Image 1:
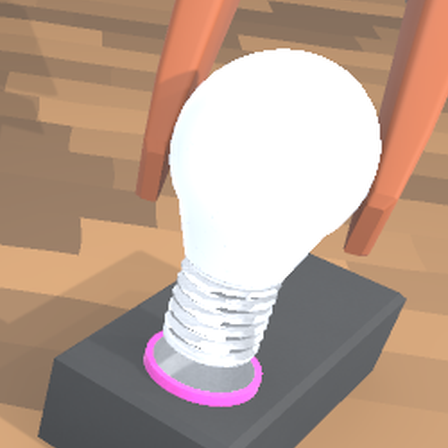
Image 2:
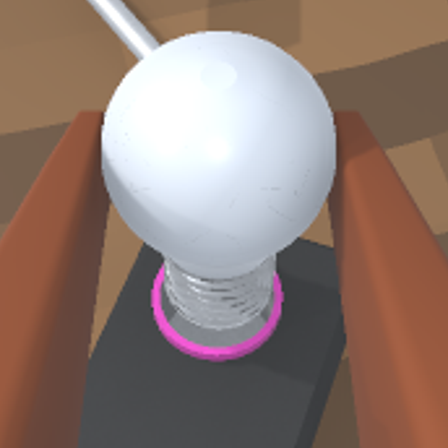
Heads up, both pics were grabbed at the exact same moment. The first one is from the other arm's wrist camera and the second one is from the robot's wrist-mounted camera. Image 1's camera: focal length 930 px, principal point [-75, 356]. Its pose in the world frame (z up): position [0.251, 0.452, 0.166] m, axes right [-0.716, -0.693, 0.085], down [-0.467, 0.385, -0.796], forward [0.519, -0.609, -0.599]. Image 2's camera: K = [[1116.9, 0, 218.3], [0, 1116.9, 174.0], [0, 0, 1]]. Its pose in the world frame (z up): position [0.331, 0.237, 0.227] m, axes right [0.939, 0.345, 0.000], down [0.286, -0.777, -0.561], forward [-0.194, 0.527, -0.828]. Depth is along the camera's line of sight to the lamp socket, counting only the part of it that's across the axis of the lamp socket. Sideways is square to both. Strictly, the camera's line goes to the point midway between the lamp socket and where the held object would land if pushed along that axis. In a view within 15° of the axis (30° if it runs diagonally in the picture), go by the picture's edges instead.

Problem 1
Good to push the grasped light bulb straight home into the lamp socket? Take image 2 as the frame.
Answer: Yes. It's lined up and straight, so slide it straight in.
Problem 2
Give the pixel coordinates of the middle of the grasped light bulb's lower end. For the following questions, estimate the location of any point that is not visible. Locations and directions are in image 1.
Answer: [208, 341]
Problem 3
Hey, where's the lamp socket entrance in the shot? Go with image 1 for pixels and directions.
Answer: [203, 360]
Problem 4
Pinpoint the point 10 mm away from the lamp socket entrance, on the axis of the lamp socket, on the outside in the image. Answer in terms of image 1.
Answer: [218, 315]
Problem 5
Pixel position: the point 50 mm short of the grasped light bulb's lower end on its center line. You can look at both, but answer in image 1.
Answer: [301, 63]
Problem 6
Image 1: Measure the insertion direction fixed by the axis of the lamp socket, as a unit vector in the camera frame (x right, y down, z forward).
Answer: [-0.08, 0.80, 0.60]
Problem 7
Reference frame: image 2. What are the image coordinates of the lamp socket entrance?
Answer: [217, 295]
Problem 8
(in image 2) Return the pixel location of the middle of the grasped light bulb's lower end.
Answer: [219, 284]
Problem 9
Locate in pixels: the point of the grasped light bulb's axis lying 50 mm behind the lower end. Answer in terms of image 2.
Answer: [218, 81]
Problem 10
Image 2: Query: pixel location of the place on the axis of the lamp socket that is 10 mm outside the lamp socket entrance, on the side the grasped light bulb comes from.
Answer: [217, 264]
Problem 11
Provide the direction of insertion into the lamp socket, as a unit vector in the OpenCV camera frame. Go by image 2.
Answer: [0.00, 0.56, 0.83]
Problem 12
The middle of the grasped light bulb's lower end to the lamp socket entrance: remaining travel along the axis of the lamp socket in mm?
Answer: 4.1 mm
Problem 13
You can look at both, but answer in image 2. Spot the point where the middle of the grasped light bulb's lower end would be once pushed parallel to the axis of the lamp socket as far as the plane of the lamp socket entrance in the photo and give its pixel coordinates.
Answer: [219, 296]
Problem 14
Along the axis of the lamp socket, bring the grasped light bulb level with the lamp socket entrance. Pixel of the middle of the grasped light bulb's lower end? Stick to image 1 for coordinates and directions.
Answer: [202, 359]
